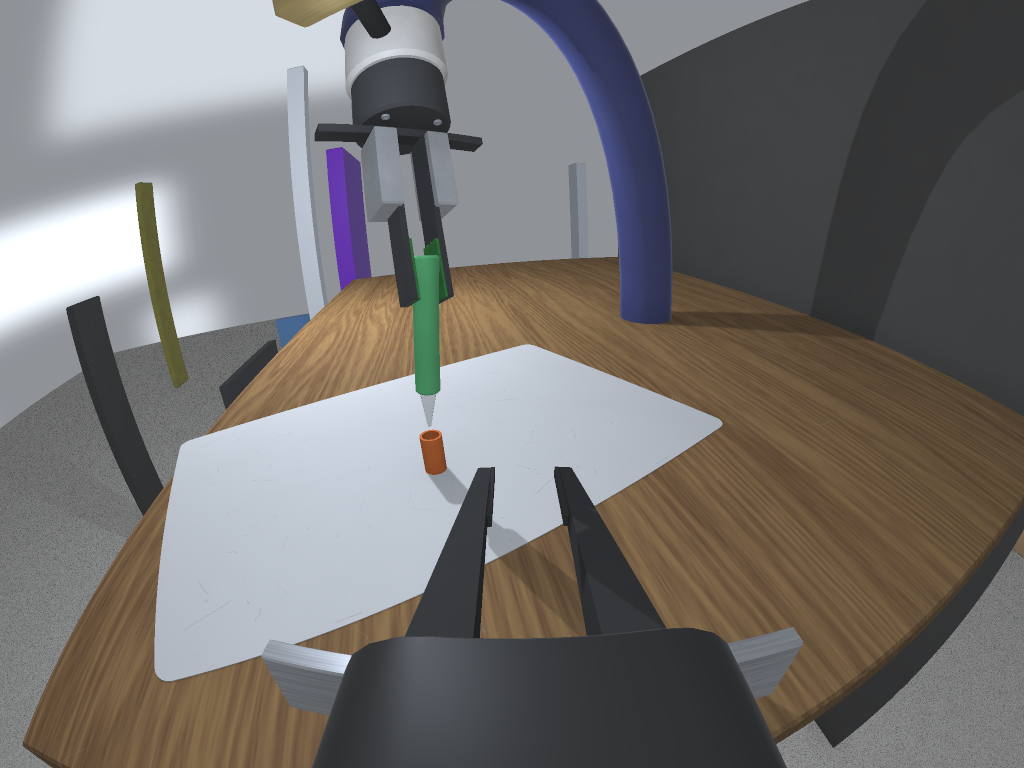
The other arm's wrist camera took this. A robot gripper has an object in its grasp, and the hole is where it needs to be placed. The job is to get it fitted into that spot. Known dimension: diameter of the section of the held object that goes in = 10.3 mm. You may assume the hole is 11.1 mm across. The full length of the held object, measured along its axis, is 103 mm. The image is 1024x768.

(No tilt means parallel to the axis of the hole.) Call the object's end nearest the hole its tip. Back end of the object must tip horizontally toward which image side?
Left
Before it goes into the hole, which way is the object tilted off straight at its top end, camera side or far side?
Far side
